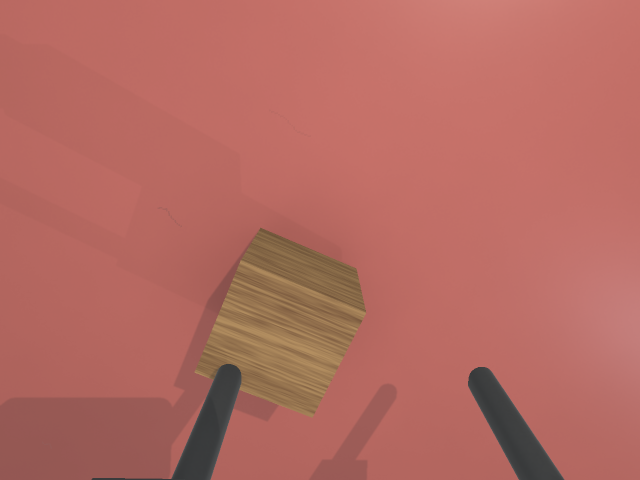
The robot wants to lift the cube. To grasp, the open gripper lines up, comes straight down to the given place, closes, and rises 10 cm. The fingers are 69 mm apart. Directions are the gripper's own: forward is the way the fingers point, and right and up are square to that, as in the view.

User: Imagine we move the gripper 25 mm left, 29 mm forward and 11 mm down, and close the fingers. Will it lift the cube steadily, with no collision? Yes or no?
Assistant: No

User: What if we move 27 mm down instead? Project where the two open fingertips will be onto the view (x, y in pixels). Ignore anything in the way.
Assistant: [245, 448] and [459, 451]

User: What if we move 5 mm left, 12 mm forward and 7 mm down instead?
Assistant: [235, 372] and [439, 375]

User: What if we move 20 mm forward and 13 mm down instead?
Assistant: [253, 377] and [446, 379]

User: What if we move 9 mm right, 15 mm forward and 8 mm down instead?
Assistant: [275, 372] and [475, 374]

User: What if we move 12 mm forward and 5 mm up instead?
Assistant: [247, 341] and [457, 344]

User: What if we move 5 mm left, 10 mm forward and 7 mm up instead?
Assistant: [231, 340] and [444, 342]
